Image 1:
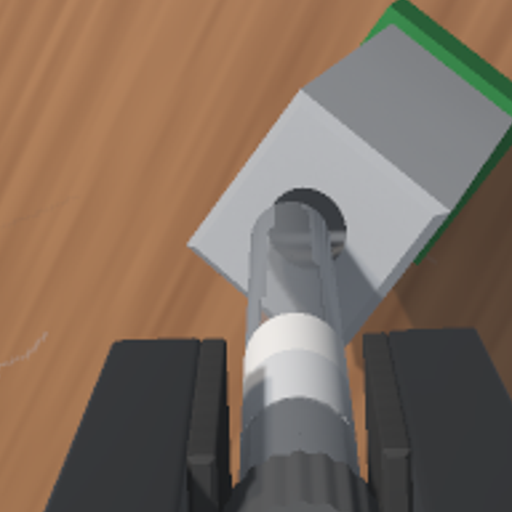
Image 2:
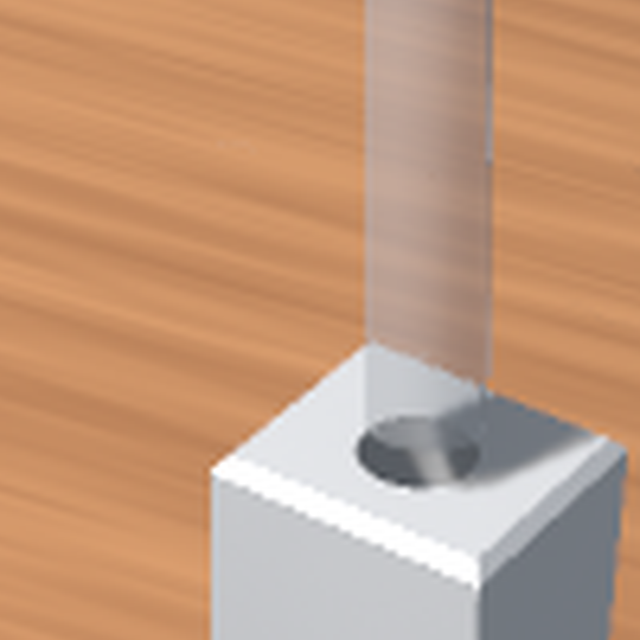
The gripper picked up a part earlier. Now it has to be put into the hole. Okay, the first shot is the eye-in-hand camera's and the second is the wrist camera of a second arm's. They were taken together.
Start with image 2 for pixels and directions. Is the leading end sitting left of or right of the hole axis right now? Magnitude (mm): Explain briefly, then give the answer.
Leading end at (427, 435), hole at (417, 452)
Gap along the axis ≈ 3.0 mm
Pushed straight in, it lands at (426, 461)
Its miss has a component of 8.9 px right
Scale that way ≈ 10.57 px/mm
Offset = 8.9 / 10.57 = 0.8 mm
Answer: right, 0.8 mm

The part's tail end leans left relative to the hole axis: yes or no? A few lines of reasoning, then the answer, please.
Leading end at (427, 435)
30 mm back along its center line: (429, 110)
If it were straight, that would be at (442, 149)
The difference has a component of 14.4 px left
At about 11.25 px/mm, that's 14.4 / 11.25 = 1.3 mm
Its tail end leans asin(1.3 / 30) = 2° that way, so its leading end points right
Answer: yes

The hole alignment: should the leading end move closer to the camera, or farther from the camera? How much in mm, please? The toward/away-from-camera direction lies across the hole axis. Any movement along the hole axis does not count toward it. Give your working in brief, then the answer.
Image 2: leading end at (427, 435), hole at (417, 452)
Image 1: leading end at (290, 239), hole at (306, 228)
Let g be the gap along the axis, d the offset away from image 2's camera, and s the offset to the right in image 2
s ≈ 0.8 mm
In image 2 it looks 1.6 mm out along the axis: 0.82 g + 0.57 d = 1.6
In image 1 it looks 2.6 mm out along the axis: 0.41 g - 0.56 d + 0.72 s = 2.6
Solving: g = 3.0 mm, d = -1.4 mm
Answer: farther, 1.4 mm

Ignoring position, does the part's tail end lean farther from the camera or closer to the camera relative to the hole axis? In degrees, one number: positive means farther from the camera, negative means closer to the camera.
18
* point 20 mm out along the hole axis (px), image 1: (261, 274)
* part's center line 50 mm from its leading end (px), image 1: (295, 380)
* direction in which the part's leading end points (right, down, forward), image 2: [-0.01, 0.89, 0.46]
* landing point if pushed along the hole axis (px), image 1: (296, 232)

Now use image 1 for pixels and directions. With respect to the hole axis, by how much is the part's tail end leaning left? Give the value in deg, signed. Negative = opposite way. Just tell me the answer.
-18
